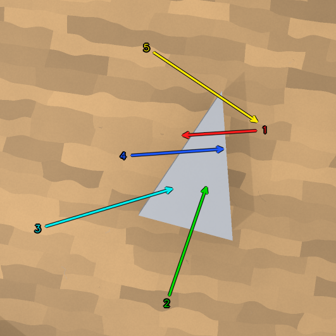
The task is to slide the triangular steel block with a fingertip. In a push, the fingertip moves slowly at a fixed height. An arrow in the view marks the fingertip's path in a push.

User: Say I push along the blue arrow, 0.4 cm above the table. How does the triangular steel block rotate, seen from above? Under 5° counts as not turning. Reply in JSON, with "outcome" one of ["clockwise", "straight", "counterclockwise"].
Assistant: {"outcome": "clockwise"}
